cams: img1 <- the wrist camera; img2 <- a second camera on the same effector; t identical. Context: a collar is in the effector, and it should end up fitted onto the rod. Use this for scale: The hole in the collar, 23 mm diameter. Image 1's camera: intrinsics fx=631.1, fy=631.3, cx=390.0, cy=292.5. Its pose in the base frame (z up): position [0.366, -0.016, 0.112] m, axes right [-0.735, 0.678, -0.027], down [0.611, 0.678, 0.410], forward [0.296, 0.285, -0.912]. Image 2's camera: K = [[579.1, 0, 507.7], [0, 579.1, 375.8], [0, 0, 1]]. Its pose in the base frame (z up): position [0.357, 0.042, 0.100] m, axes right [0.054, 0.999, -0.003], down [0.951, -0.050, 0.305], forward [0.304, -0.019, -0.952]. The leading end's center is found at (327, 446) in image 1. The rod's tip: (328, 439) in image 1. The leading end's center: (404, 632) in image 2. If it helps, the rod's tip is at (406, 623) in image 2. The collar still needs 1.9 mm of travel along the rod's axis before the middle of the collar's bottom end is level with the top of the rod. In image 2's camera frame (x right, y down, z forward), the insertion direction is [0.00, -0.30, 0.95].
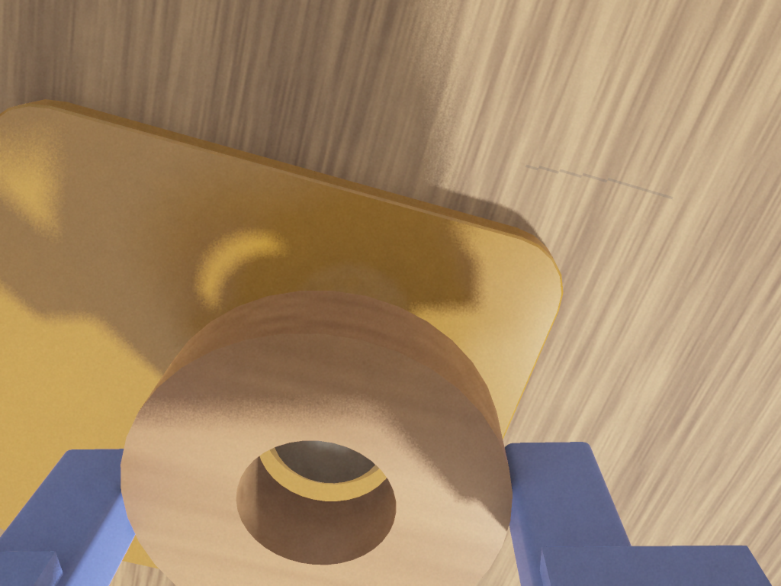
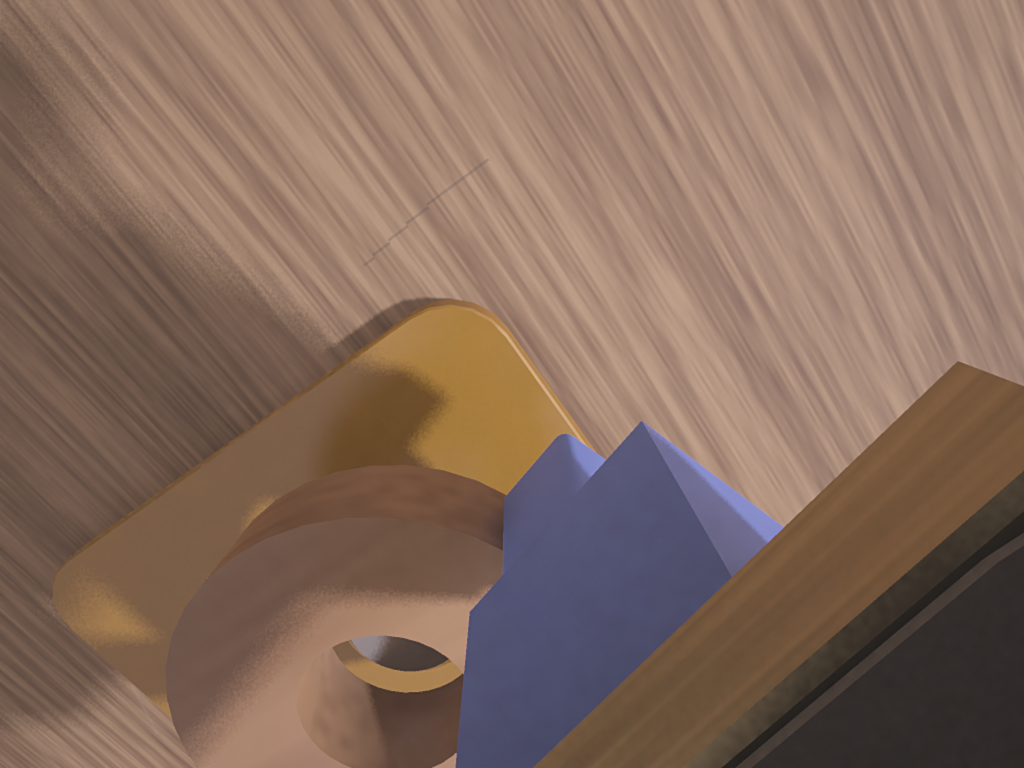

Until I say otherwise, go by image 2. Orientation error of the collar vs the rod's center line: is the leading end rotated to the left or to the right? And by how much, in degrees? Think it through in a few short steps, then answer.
Leading end at (404, 632)
10 mm back along its center line: (391, 686)
If it were straight, that would be at (391, 686)
The difference has a component of 0.0 px to the left
At about 7.49 px/mm, that's 0.0 / 7.49 = 0.0 mm
Its tail end leans asin(0.0 / 10) = 0° that way
Answer: 0°
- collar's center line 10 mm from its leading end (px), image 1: (319, 489)
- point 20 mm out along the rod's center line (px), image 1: (311, 529)
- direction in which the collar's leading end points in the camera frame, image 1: [0.03, -0.41, 0.91]
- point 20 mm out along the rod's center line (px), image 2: (378, 741)
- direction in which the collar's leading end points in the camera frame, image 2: [0.00, -0.30, 0.95]
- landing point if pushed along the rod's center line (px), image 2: (406, 623)
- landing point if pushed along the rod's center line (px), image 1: (328, 439)
